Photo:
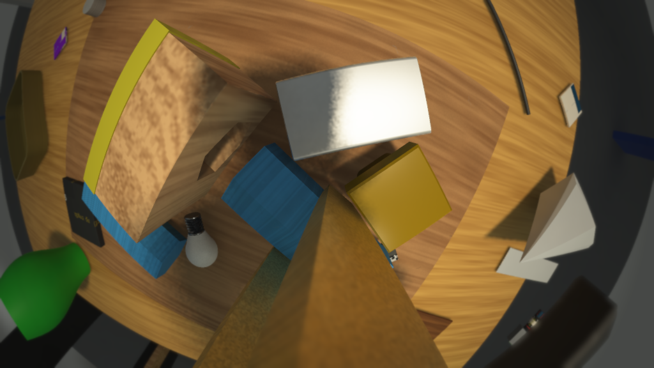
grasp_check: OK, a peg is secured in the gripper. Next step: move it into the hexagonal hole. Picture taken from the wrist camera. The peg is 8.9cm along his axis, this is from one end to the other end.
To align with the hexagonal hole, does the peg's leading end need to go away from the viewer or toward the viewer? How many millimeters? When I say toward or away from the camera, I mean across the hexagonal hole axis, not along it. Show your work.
Leading end at (248, 169), hexagonal hole at (224, 150)
Gap along the axis ≈ 15.3 mm
Pushed straight in, it lands at (226, 149)
Its miss has a component of 1.0 px away from the viewer
Scale that way ≈ 0.48 px/mm
Offset = 1.0 / 0.48 = 2.1 mm
=> Toward, 2.1 mm
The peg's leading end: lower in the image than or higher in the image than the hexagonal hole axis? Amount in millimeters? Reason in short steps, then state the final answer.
Leading end at (248, 169), hexagonal hole at (224, 150)
Gap along the axis ≈ 15.3 mm
Pushed straight in, it lands at (226, 149)
Its miss has a component of 1.6 px toward the top of the picture
Scale that way ≈ 1.98 px/mm
Offset = 1.6 / 1.98 = 0.8 mm
=> Higher, 0.8 mm
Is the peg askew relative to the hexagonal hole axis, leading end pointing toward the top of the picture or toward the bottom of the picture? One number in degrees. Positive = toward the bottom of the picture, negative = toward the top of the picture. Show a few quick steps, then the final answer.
Leading end at (248, 169)
30 mm back along its center line: (291, 209)
If it were straight, that would be at (292, 208)
The difference has a component of 2.1 px toward the bottom of the picture
At about 1.95 px/mm, that's 2.1 / 1.95 = 1.1 mm
Its tail end leans asin(1.1 / 30) = 2° that way, so its leading end points toward the top of the picture
=> -2
